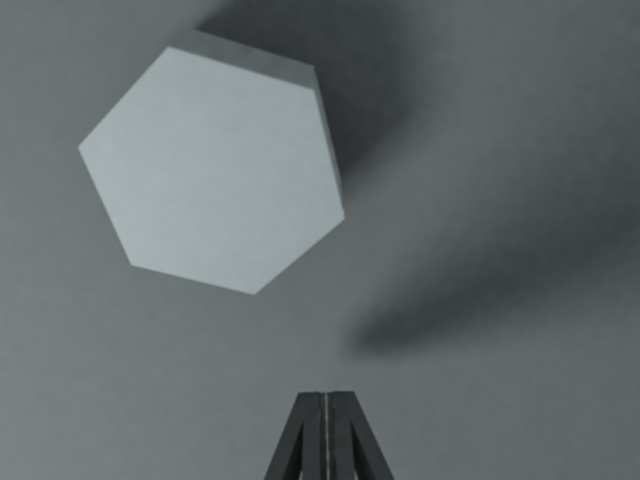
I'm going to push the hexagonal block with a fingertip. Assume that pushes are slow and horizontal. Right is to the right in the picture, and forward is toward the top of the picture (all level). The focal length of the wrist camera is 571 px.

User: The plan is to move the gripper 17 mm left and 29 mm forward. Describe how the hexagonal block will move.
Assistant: It slides, and turns clockwise by about 10° (seen from above).
